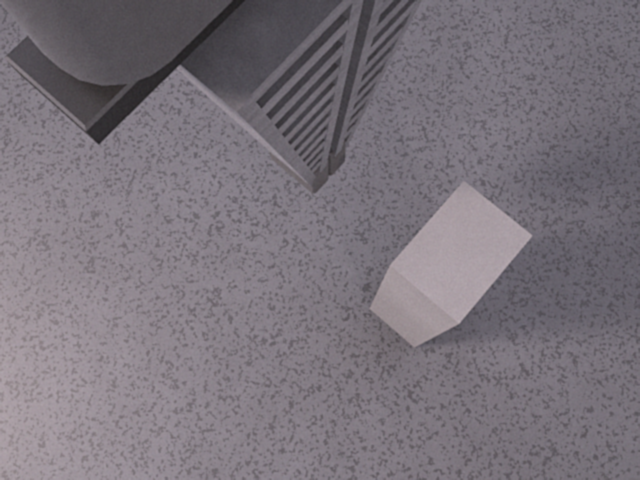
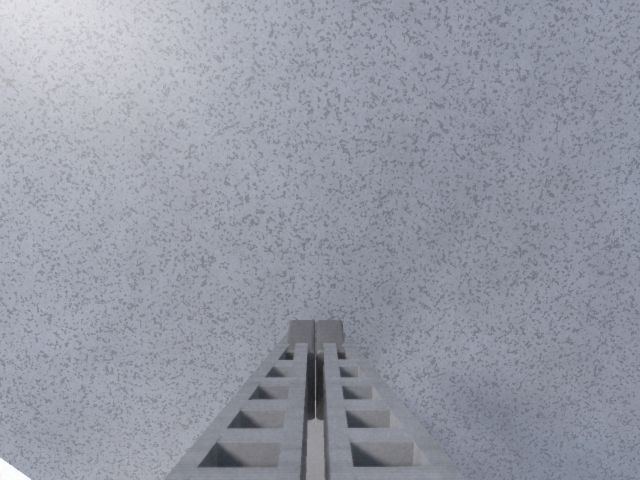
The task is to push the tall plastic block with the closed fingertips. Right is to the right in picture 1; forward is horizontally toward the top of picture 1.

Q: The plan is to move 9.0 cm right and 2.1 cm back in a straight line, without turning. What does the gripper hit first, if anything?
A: The tall plastic block
